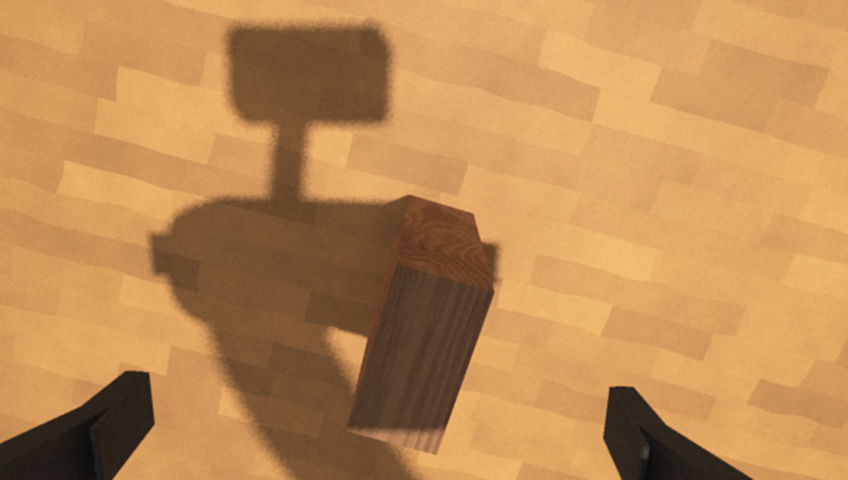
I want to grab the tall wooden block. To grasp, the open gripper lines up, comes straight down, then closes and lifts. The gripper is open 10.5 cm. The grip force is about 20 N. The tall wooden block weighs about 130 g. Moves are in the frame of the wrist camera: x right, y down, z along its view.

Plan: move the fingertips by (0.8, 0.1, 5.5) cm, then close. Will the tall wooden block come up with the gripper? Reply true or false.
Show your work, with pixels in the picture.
Open fingertips: (253, 355) and (579, 365)
Their height above the table: 11.1 cm
Way in: clear.
Between the pads: nothing. They close 0.5 cm short of it.
Answer: false

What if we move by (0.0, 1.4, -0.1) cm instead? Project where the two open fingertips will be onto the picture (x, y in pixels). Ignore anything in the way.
(149, 459) and (604, 474)

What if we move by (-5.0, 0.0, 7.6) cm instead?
(107, 343) and (402, 352)

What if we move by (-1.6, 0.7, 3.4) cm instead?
(150, 392) and (515, 404)
